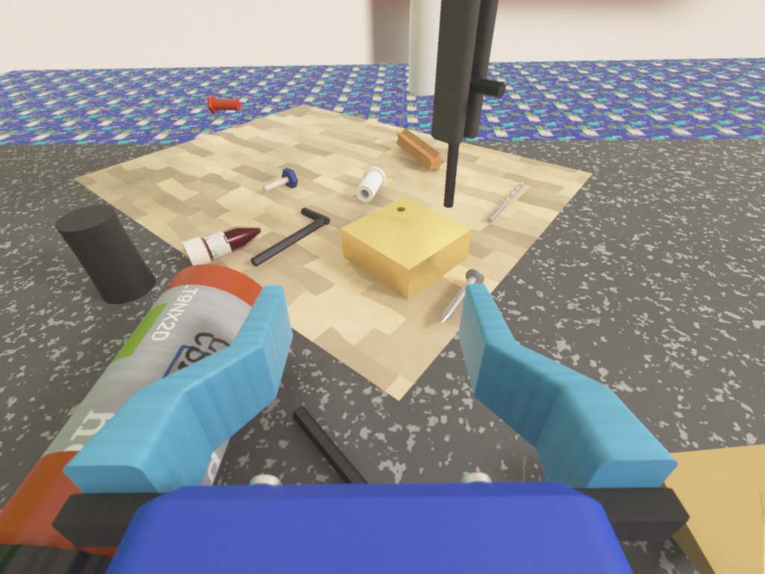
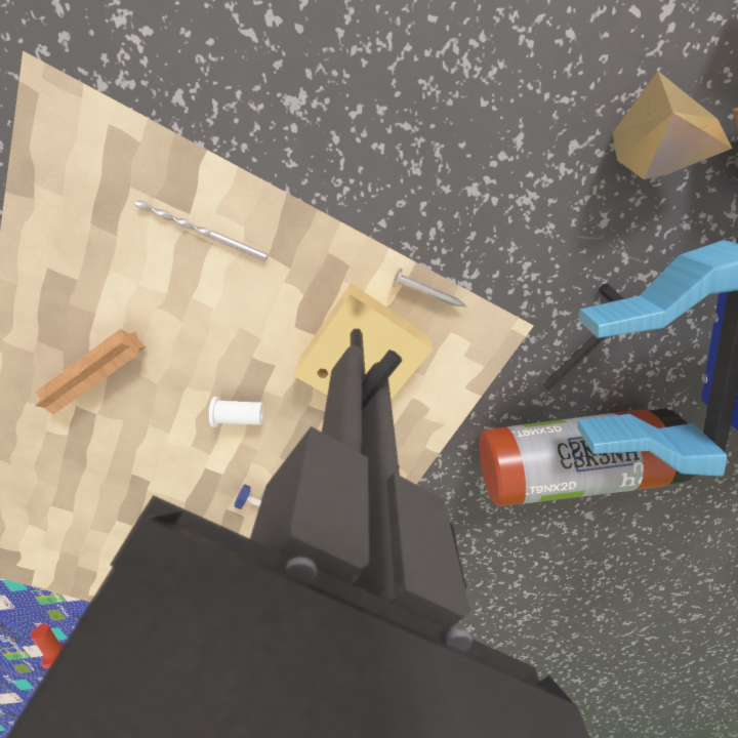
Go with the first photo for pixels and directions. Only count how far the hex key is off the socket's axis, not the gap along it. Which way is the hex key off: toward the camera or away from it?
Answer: Toward the camera, 22.3 mm.

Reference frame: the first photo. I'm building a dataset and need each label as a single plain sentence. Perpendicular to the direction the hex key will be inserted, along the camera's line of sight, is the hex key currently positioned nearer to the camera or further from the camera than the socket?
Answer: It is positioned nearer to the camera.

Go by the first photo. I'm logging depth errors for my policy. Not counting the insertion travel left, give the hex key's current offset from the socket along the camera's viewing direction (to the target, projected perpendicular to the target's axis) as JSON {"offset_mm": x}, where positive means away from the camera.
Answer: {"offset_mm": -22.3}

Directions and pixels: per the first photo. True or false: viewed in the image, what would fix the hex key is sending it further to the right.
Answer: False

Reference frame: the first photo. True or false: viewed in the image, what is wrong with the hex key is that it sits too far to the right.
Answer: True

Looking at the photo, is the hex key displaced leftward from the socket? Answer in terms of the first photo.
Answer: No
